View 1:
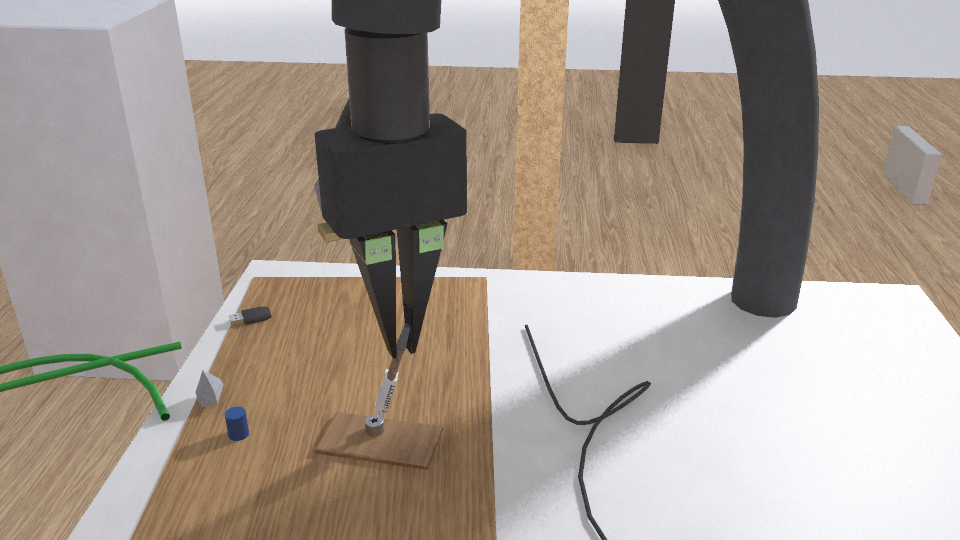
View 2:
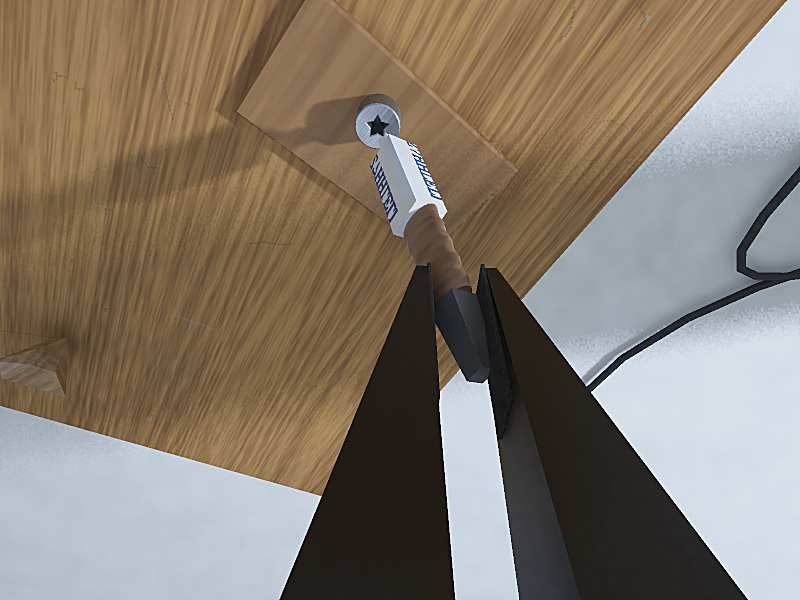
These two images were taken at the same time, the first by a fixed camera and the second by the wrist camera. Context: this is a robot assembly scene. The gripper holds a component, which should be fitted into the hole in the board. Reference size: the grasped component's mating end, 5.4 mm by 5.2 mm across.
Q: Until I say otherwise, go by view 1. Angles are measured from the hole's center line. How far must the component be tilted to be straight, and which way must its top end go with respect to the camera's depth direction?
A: 5 degrees, top end away from the camera
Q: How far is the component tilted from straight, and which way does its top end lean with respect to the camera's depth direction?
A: 5 degrees, top end toward the camera
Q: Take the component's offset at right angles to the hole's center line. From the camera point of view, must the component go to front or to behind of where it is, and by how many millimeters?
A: To behind, 0.8 mm
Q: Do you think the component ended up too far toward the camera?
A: Yes
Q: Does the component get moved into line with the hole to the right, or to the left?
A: left
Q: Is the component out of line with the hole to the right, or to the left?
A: right
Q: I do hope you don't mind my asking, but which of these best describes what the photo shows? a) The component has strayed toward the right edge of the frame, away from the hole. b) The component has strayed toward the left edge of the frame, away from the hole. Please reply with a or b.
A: a
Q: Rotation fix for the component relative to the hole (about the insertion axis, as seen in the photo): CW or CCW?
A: CW
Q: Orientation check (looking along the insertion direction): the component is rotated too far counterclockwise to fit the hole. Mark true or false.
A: True
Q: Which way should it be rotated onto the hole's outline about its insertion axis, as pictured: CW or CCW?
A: CW
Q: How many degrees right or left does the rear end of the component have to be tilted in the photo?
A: 17° left.
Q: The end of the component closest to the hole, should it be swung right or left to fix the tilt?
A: It should be swung right.
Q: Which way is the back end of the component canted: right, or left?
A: It's canted right.
